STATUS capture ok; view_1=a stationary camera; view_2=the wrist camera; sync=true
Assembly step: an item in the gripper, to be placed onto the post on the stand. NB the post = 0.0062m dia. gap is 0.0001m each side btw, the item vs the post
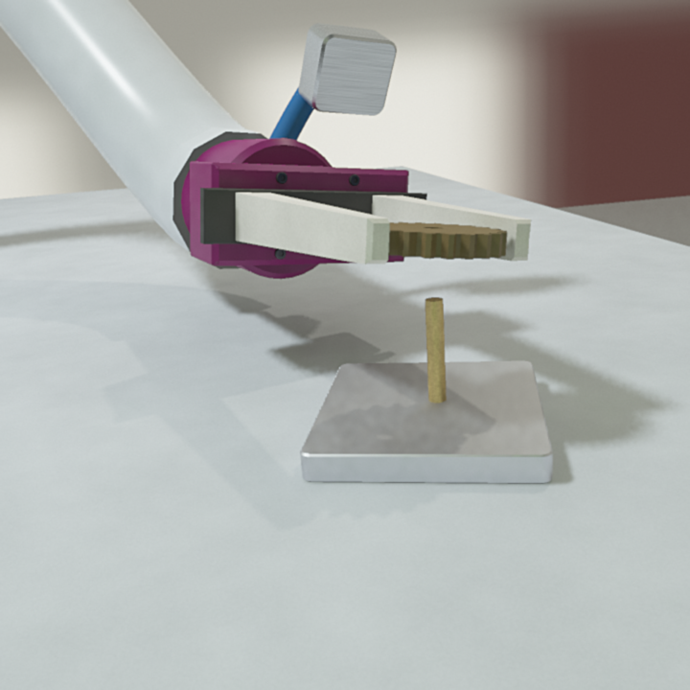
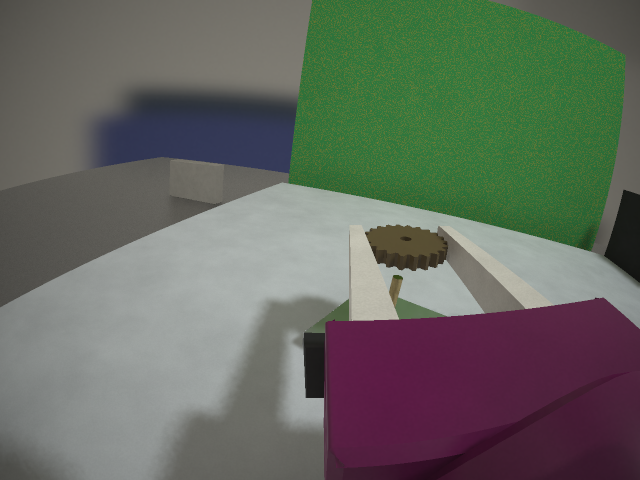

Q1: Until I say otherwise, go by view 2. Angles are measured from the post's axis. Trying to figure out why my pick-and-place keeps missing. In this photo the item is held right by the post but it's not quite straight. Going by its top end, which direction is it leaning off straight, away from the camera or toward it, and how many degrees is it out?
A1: Toward the camera, 4°

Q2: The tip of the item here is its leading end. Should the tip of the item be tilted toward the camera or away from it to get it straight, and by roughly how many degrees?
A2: Toward the camera, 4°

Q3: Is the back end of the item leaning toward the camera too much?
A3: Yes

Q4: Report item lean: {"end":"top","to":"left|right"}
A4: {"end":"top","to":"left"}

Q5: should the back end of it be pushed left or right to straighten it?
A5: right

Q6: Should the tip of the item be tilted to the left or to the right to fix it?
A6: The tip should be tilted to the left.
